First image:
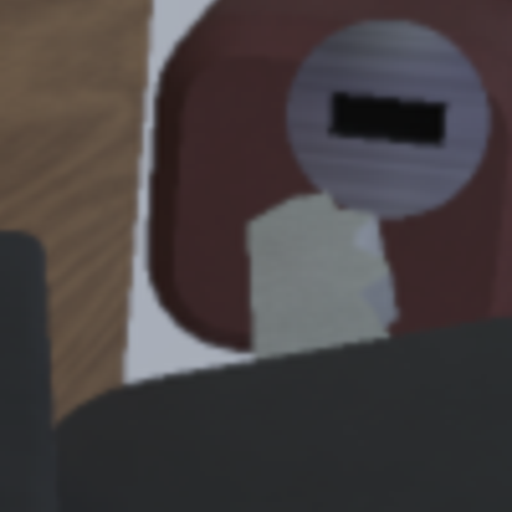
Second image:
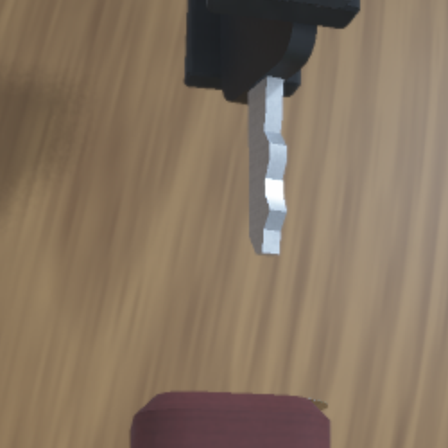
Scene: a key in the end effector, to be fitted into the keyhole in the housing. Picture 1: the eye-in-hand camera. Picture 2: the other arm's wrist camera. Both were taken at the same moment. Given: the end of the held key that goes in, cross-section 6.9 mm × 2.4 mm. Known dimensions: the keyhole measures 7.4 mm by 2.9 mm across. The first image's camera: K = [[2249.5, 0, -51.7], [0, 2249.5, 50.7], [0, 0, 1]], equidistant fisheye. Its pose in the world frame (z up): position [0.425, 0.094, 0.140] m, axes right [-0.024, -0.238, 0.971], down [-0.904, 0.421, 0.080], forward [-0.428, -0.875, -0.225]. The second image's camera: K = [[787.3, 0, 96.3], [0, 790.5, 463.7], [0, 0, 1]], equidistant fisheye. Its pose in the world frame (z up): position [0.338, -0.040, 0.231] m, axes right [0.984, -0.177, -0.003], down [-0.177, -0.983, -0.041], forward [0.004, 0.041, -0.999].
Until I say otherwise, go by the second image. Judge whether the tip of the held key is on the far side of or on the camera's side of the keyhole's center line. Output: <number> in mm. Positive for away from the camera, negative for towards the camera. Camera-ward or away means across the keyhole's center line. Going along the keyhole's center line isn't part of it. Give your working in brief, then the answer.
The second image: tip at (267, 254), keyhole at (276, 406)
The first image: tip at (313, 216), keyhole at (387, 119)
Let g be the gap along the axis, d the offset away from the second image's camera, and s the offset to the right in the second image
s ≈ -0.8 mm
In the second image it looks 19.9 mm out along the axis: 0.99 g - 0.16 d = 19.9
In the first image it looks -1.9 mm across the axis (right is positive): -1.0 d - 0.06 s = -1.9
Solving: g = 20.4 mm, d = 1.9 mm
=> +1.9
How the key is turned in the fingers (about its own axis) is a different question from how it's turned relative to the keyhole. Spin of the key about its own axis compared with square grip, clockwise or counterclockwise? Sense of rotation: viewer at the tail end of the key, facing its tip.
counterclockwise
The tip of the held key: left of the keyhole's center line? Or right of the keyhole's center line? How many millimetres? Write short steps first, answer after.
Tip at (267, 254), keyhole at (276, 406)
Gap along the axis ≈ 20.5 mm
Pushed straight in, it lands at (269, 408)
Its miss has a component of 6.7 px left
Scale that way ≈ 7.97 px/mm
Offset = 6.7 / 7.97 = 0.8 mm
=> 0.8 mm left
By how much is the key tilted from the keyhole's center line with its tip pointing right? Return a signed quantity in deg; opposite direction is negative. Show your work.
Tip at (267, 254)
30 mm back along its center line: (264, 46)
If it were straight, that would be at (258, 64)
The difference has a component of 7.2 px right
At about 7.05 px/mm, that's 7.2 / 7.05 = 1.0 mm
Its tail end leans asin(1.0 / 30) = 2° that way, so its tip points left
=> -2
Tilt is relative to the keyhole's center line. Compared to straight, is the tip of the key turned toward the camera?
No
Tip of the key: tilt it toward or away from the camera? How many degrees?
Toward, 10°
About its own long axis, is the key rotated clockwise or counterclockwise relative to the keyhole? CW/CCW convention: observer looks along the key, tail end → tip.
counterclockwise
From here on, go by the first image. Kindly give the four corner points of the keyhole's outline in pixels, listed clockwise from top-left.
(331, 91), (447, 103), (443, 147), (328, 135)
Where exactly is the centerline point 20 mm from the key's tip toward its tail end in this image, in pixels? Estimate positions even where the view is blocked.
(331, 349)
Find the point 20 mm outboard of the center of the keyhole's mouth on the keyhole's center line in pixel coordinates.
(351, 210)
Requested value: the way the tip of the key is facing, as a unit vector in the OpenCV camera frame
[0.11, -0.24, 0.97]
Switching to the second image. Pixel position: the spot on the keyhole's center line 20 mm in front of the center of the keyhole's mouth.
(274, 252)
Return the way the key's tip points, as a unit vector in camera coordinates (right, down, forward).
[-0.03, 1.00, 0.09]
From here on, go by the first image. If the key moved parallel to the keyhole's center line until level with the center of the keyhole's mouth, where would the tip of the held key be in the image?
(354, 122)
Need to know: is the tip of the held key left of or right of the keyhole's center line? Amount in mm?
1.8 mm left
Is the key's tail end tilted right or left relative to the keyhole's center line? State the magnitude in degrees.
10° right
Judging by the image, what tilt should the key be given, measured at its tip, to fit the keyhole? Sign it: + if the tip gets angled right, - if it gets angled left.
10°
